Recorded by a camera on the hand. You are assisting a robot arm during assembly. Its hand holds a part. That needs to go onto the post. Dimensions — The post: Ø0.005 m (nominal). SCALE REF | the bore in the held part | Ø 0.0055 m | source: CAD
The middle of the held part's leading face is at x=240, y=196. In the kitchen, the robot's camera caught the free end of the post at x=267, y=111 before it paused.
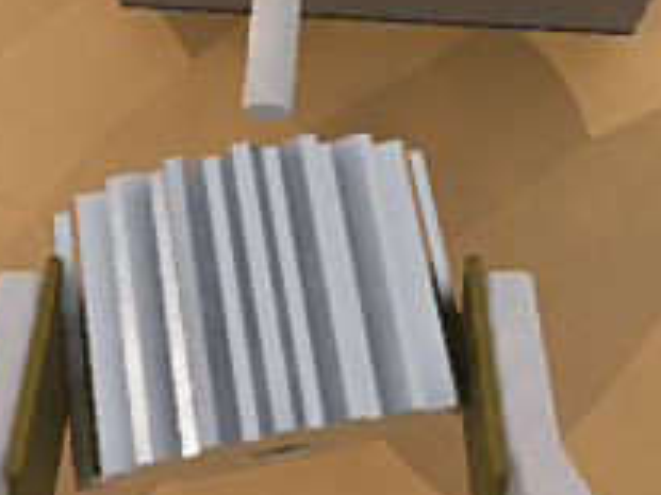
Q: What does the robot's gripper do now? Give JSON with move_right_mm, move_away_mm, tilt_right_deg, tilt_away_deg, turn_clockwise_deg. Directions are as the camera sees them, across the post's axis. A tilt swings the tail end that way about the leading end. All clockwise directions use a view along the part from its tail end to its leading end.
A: {"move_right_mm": 1.9, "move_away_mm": 0.9, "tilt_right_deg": -14, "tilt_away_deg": 1, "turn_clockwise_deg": 0}
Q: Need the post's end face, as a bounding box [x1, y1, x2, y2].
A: [242, 103, 291, 118]
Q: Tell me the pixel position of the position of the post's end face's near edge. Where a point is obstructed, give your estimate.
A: x=268, y=104
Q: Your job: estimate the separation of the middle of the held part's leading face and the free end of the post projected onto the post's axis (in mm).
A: 8.8
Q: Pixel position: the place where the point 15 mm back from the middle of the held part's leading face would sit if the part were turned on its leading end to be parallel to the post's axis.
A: x=225, y=361
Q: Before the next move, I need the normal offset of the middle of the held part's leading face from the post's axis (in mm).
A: 2.1
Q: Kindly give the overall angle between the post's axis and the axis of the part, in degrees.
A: 14
